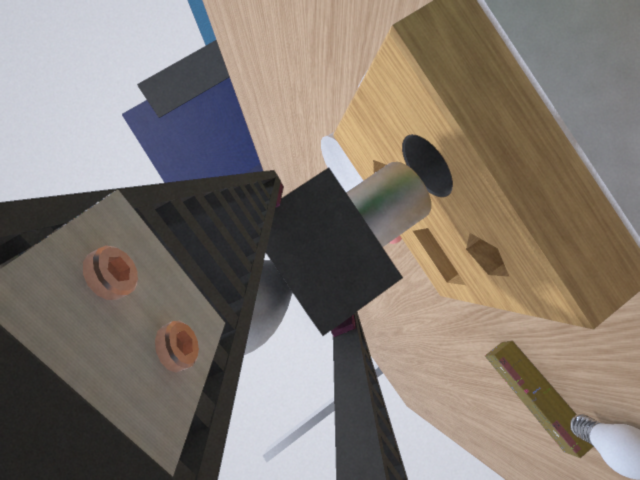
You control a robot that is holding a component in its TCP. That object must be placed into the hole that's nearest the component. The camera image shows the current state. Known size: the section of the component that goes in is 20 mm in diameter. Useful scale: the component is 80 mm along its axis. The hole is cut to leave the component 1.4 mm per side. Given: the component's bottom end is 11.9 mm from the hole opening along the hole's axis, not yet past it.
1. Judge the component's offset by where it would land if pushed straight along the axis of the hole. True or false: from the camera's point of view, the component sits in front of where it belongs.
True
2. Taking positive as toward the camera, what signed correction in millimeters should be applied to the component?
-6.8 mm
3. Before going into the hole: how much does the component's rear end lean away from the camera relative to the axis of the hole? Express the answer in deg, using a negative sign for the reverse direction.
0.0
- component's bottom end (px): (410, 188)
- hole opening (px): (425, 166)
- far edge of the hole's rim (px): (413, 175)
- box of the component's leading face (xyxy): [390, 161, 431, 213]
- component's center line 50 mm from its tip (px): (275, 280)
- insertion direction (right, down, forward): [0.82, -0.56, 0.14]
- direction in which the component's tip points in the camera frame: [0.82, -0.56, 0.14]
